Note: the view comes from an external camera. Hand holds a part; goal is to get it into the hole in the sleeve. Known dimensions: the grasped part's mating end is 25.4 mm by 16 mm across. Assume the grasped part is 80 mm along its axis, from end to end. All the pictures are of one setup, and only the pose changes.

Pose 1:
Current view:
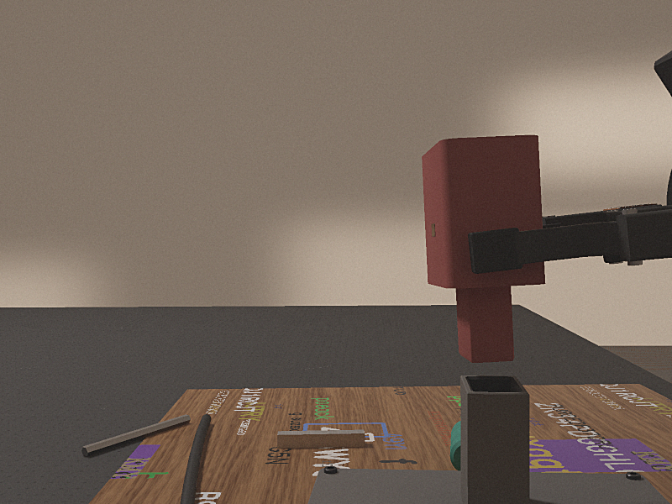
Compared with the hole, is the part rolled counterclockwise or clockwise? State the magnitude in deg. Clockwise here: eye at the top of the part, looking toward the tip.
counterclockwise, 7°
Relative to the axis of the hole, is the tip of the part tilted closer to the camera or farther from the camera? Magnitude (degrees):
closer, 2°
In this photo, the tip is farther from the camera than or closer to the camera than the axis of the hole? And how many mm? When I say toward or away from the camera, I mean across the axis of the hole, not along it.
farther, 7.7 mm
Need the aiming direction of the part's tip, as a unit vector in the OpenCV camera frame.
[0.05, 1.00, 0.00]

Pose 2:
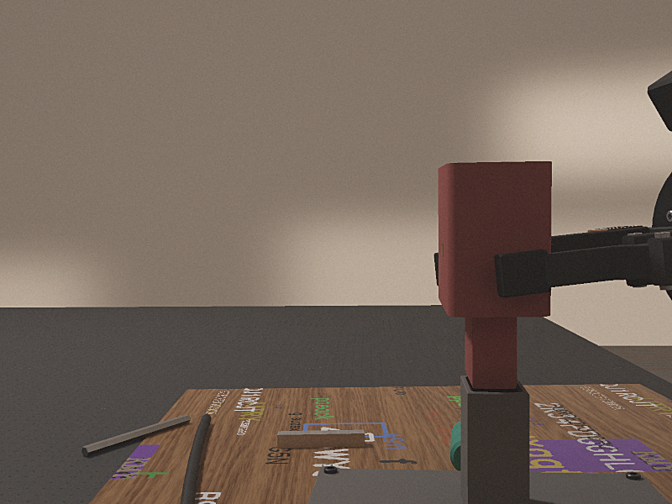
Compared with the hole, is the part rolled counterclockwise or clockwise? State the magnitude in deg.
counterclockwise, 1°
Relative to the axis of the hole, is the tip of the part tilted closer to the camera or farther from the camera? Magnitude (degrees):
farther, 2°
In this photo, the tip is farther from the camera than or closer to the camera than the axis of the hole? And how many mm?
farther, 2.9 mm
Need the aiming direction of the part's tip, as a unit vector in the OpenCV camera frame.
[0.01, 1.00, 0.07]

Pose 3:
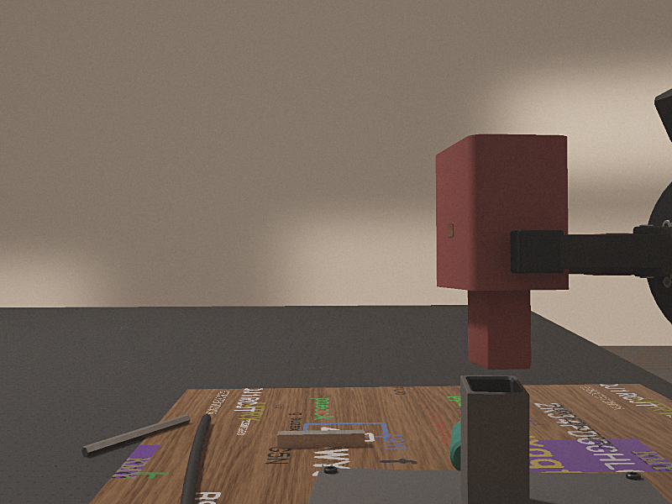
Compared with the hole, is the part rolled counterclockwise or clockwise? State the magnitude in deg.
counterclockwise, 12°
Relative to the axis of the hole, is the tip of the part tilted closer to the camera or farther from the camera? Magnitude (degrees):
closer, 3°
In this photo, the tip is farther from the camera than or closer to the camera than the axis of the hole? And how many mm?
closer, 2.0 mm
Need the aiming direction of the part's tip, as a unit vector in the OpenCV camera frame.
[0.01, 1.00, -0.02]

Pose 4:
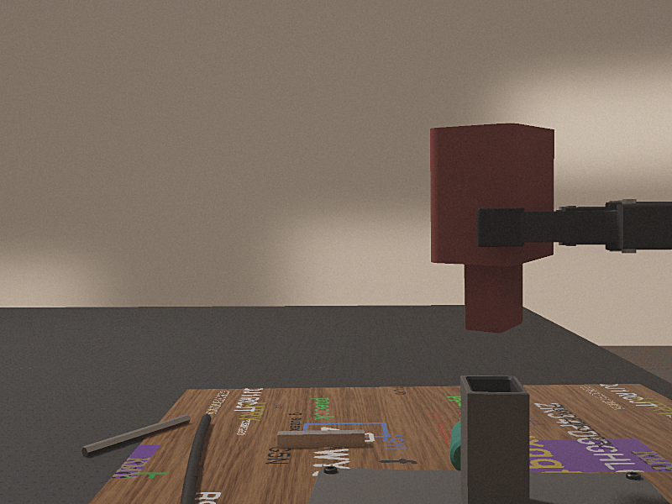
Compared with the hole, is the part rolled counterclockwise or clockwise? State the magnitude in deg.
clockwise, 29°
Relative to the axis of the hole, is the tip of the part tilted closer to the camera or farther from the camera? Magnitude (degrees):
farther, 3°
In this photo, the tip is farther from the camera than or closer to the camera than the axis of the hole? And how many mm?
farther, 31.5 mm
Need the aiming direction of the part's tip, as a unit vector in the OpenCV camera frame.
[0.02, 1.00, 0.09]

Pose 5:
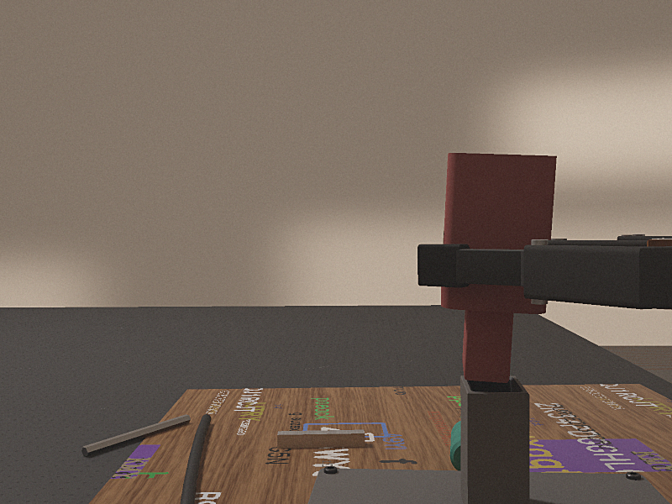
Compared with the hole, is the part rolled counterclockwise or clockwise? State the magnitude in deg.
clockwise, 3°
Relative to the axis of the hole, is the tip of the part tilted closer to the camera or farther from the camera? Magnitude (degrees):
farther, 5°
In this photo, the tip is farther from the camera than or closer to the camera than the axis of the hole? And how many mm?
farther, 0.6 mm
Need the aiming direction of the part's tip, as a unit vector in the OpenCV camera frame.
[-0.03, 0.99, 0.13]
